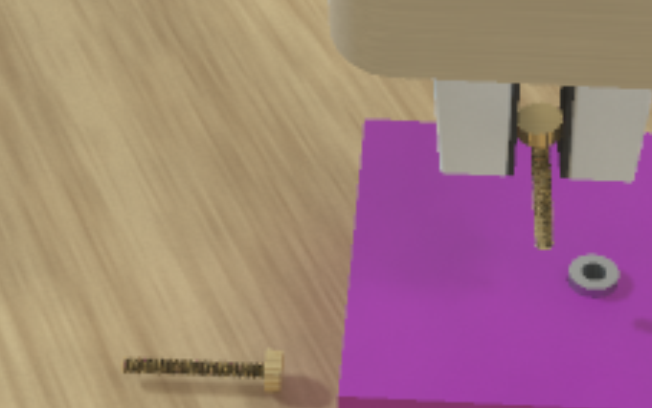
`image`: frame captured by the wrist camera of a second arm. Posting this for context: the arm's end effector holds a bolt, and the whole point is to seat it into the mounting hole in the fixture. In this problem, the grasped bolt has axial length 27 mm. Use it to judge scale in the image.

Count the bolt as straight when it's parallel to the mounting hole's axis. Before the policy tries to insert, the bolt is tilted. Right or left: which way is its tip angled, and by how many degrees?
Right, 6 degrees
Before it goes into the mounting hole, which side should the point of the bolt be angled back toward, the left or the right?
It should be angled back toward the left.
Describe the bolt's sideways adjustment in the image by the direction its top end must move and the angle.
Right, 6°
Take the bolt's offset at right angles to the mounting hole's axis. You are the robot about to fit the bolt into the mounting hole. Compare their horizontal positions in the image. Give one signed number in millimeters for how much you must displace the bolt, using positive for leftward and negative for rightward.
-8.4 mm
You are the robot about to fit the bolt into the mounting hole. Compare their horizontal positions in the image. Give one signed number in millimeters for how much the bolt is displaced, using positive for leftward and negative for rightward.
+8.4 mm
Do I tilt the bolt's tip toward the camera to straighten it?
Yes.
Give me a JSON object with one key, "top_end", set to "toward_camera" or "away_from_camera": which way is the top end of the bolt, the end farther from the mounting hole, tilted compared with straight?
{"top_end": "toward_camera"}
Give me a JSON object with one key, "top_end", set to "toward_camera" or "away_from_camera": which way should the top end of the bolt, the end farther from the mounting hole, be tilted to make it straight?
{"top_end": "away_from_camera"}
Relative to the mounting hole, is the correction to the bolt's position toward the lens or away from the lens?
Away from the lens
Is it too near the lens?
Yes
